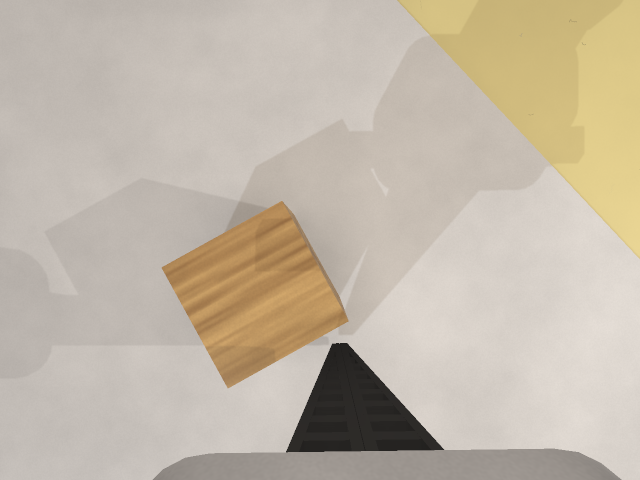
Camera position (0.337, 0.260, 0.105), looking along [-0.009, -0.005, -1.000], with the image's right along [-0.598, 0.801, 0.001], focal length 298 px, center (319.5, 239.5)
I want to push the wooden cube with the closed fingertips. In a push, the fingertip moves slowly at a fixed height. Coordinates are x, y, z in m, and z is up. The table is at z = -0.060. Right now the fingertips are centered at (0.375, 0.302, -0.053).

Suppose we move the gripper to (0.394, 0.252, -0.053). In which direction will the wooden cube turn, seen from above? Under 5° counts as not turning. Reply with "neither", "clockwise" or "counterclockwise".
clockwise
